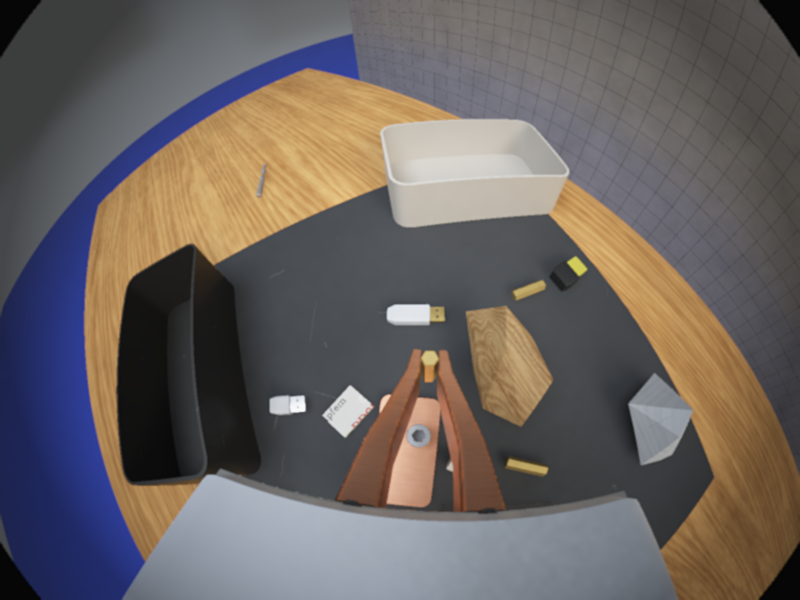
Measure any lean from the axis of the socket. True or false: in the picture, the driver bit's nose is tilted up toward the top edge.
False
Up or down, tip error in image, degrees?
Down 4°
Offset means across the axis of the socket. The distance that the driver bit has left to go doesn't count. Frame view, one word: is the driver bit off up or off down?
up
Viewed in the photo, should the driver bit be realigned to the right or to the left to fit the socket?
Left
